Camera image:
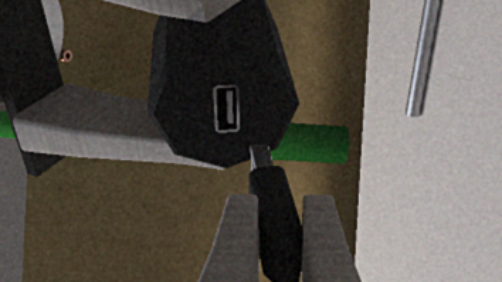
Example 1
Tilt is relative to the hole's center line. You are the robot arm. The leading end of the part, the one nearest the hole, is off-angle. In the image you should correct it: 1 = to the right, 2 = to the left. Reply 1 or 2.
1
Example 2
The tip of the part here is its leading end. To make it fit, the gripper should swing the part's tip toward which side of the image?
Right
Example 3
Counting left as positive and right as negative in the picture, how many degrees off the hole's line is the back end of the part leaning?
-3°
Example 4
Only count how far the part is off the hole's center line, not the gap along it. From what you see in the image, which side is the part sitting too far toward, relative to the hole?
The right
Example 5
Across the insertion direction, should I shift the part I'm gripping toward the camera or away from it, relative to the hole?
I should shift it toward the camera.
